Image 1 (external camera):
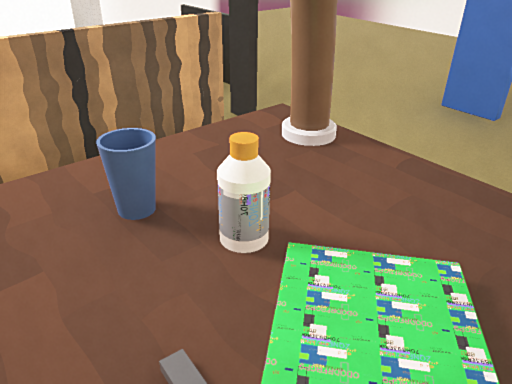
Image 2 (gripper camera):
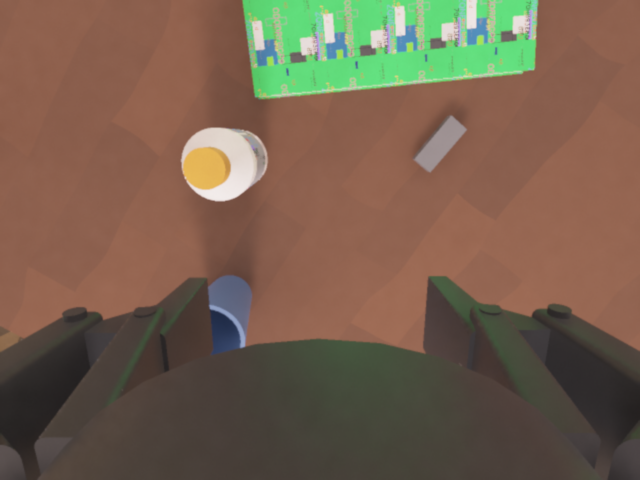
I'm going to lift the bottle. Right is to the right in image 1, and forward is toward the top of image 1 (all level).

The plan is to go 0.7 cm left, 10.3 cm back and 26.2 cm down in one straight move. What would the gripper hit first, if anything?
Nothing
